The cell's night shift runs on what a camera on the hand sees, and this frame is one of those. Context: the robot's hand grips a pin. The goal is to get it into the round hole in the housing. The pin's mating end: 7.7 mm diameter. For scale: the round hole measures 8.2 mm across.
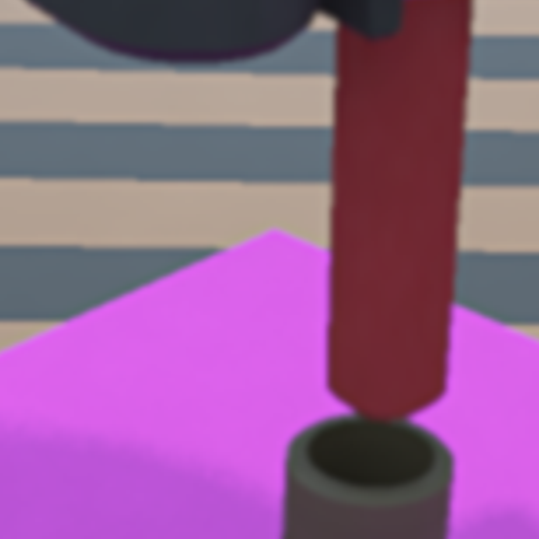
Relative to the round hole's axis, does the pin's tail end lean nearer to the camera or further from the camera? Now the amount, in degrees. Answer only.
nearer, 2°

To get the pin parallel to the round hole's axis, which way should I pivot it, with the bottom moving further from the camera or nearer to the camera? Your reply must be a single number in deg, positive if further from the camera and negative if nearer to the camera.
-2

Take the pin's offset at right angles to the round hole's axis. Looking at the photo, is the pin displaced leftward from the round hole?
No

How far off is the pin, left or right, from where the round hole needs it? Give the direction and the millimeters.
1 mm right
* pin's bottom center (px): (385, 397)
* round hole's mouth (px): (370, 452)
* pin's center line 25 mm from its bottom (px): (404, 20)
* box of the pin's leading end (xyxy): [342, 374, 428, 420]
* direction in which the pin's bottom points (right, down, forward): [-0.04, 0.84, 0.54]
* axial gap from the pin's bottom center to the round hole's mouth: 3 mm
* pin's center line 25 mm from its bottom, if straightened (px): (415, 15)
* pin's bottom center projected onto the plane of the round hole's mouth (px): (383, 433)
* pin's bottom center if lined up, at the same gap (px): (373, 416)
